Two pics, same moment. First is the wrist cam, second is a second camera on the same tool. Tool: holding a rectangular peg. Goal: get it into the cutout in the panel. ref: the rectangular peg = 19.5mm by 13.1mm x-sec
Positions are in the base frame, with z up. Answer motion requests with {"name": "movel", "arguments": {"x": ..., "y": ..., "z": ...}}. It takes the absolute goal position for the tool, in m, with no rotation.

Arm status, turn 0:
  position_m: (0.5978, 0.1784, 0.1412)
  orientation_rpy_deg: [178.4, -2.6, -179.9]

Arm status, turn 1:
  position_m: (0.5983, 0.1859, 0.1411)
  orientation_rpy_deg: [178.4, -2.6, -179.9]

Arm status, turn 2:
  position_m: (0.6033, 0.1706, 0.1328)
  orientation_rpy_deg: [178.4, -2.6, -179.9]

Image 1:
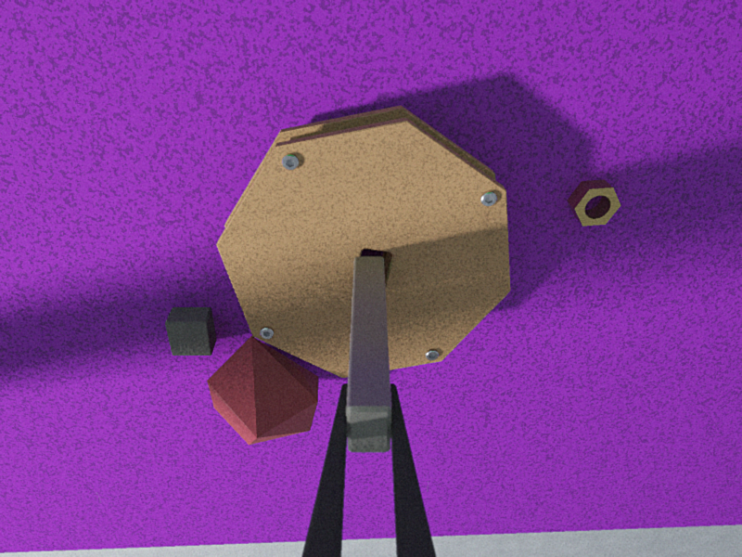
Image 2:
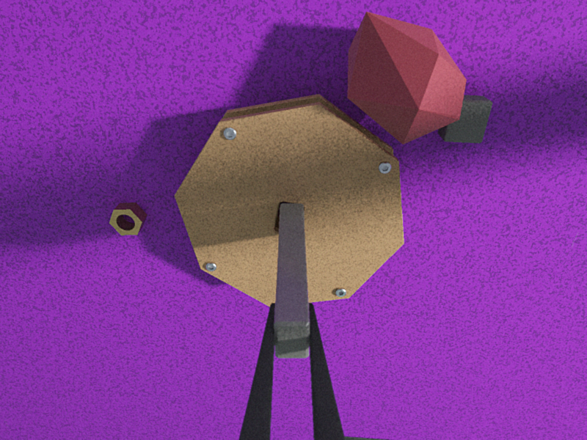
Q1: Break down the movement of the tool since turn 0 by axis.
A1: (0.0055, -0.0078, -0.0084)

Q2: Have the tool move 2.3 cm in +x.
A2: {"name": "movel", "arguments": {"x": 0.6263, "y": 0.1706, "z": 0.1328}}

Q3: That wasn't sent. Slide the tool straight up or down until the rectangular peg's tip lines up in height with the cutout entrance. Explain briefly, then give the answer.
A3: Now at (0.6033, 0.1706, 0.1328)
Move by (0.0000, 0.0000, -0.0006)
x: 0.6033 + 0.0000 = 0.6033
y: 0.1706 + 0.0000 = 0.1706
z: 0.1328 - 0.0006 = 0.1322
So: {"name": "movel", "arguments": {"x": 0.6033, "y": 0.1706, "z": 0.1322}}

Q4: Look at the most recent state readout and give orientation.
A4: [178.4, -2.6, -179.9]
